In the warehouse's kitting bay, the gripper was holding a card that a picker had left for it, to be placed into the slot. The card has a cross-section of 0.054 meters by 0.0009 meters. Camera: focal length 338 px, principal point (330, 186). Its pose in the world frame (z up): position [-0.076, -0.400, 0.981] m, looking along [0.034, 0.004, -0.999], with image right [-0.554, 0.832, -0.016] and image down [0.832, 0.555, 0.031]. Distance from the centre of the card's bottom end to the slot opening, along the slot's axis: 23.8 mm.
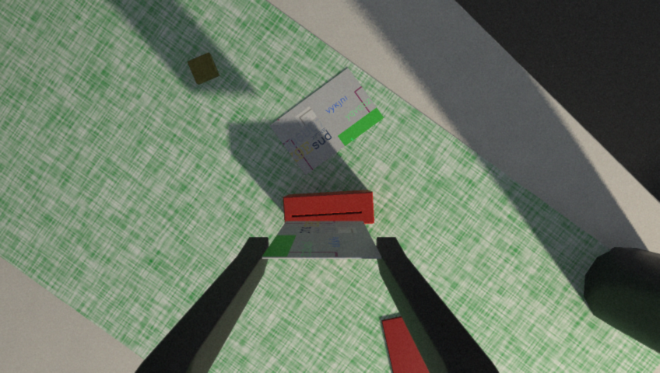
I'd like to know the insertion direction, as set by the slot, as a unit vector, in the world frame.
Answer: [0.00, 0.00, -1.00]

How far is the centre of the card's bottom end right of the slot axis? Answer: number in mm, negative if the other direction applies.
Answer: -0.5

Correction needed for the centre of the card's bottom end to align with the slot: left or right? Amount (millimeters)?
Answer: 0.5 mm right

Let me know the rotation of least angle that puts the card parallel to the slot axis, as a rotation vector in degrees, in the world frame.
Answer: [3, -2, 0]

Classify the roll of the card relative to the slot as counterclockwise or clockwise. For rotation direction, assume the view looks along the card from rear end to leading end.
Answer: Clockwise

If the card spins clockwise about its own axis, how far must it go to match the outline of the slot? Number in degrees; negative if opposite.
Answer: -3.4

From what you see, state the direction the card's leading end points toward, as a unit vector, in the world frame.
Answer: [-0.04, -0.05, -1.00]

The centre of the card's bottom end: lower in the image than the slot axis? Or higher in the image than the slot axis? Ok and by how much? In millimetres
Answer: 2.4 mm lower

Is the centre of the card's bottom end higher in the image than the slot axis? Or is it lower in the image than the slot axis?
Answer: Lower

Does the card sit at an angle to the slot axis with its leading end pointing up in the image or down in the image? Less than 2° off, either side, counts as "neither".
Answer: Up

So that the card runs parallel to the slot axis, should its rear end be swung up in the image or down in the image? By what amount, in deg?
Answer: 3.3° up
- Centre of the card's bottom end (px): (324, 221)
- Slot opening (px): (326, 214)
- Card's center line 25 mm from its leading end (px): (324, 229)
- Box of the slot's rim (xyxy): [292, 211, 360, 217]
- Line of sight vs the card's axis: 11.0°
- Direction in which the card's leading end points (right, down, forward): [0.00, -0.09, 1.00]
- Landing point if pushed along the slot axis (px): (325, 217)
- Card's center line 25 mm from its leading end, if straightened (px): (323, 226)
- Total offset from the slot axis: 2.4 mm
